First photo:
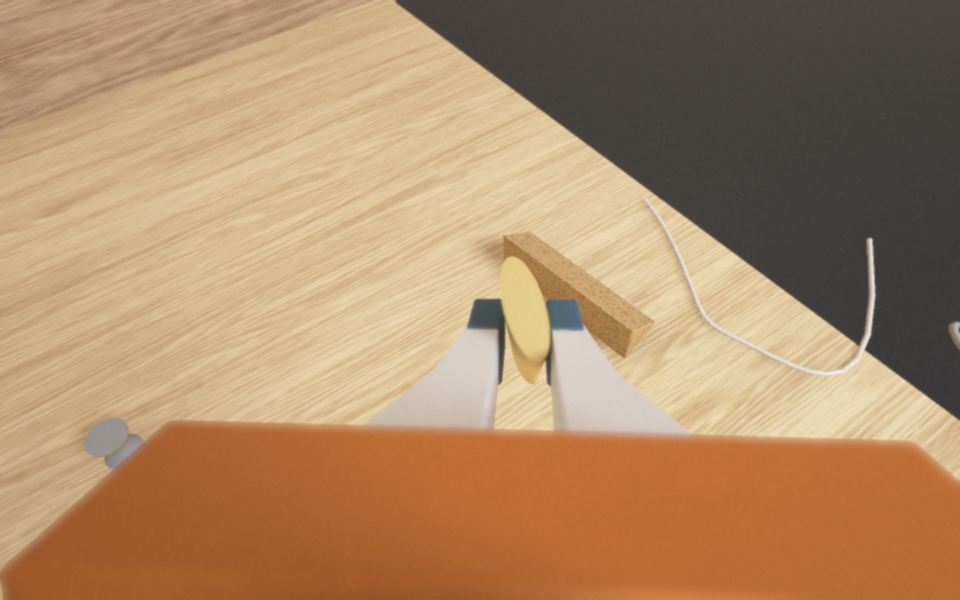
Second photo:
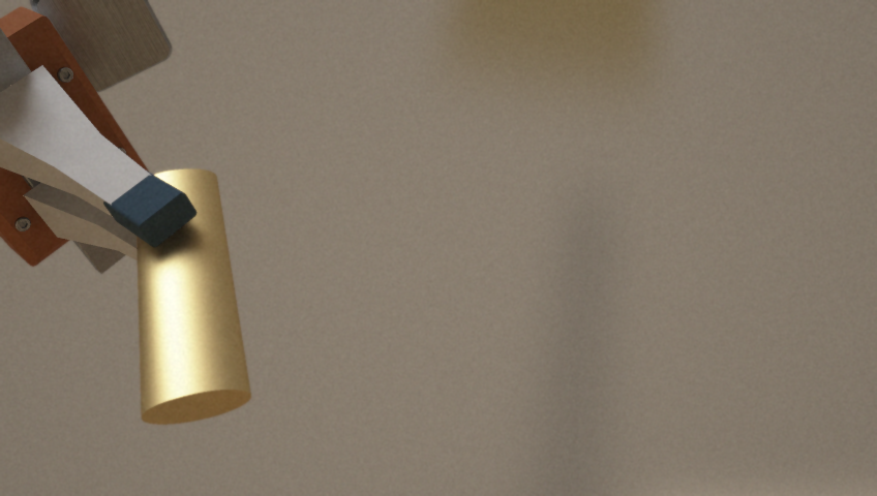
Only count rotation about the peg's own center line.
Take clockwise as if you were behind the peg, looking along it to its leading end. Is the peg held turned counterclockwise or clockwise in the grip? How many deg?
16° counterclockwise

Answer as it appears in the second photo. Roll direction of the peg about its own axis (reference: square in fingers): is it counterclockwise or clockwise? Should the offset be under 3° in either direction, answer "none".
Clockwise

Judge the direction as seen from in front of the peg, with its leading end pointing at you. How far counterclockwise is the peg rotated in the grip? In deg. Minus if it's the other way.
-16
